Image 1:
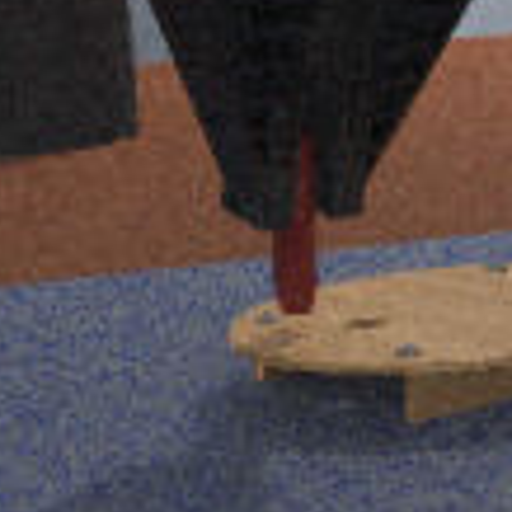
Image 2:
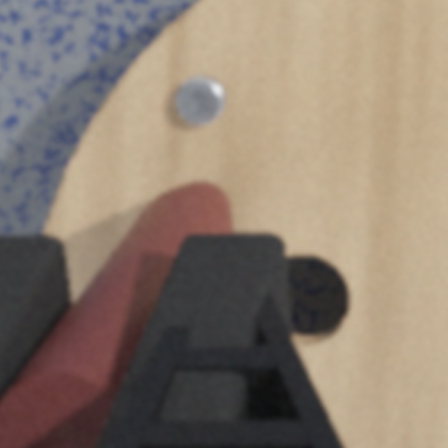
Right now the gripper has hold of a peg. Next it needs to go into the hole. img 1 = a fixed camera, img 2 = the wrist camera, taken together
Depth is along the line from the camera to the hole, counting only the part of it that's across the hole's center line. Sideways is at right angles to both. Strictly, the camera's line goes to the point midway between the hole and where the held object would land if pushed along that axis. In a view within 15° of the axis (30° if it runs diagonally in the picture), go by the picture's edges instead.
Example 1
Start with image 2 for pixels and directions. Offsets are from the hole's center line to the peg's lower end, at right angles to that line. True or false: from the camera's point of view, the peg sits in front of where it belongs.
True
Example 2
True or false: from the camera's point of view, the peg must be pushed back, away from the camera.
True
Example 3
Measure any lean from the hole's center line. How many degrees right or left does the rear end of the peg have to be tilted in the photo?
2.8° left.
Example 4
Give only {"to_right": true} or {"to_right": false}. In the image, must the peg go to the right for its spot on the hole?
{"to_right": true}
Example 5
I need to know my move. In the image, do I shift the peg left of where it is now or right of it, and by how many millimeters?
Right of it, 13.7 mm
